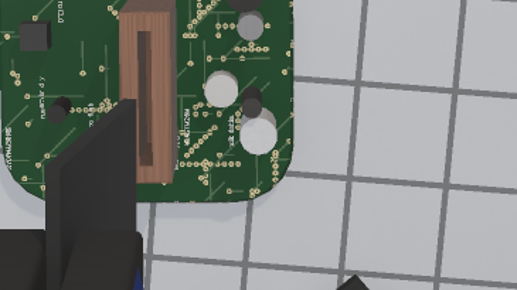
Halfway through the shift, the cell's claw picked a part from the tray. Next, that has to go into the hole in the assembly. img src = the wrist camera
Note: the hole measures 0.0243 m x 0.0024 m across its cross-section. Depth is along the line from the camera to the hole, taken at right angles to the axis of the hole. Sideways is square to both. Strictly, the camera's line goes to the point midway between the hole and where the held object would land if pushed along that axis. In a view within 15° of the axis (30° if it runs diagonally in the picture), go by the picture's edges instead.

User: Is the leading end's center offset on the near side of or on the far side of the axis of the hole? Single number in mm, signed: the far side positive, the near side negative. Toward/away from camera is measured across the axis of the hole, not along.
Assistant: 4.5
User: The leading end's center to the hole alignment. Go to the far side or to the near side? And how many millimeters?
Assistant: Near side, 4.5 mm
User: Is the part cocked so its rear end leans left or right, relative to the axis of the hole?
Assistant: Left
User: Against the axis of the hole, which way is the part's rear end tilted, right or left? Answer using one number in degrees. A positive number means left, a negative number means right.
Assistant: 9.1
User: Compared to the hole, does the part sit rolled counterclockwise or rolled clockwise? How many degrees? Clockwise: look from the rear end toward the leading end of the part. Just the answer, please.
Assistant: Clockwise, 0.8°
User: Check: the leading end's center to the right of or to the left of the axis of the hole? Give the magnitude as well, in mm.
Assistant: Right, 2.3 mm
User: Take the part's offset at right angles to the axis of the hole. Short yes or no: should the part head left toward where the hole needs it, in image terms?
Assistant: Yes
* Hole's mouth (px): (145, 99)
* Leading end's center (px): (130, 176)
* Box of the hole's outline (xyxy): [137, 31, 152, 166]
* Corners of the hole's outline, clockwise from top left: (137, 31), (150, 31), (152, 166), (139, 166)
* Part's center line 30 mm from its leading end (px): (59, 257)
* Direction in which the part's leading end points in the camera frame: [0.17, -0.05, 0.98]
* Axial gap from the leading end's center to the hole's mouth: 24.9 mm
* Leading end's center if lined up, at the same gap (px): (126, 143)
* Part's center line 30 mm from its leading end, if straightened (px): (99, 263)
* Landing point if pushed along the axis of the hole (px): (148, 126)
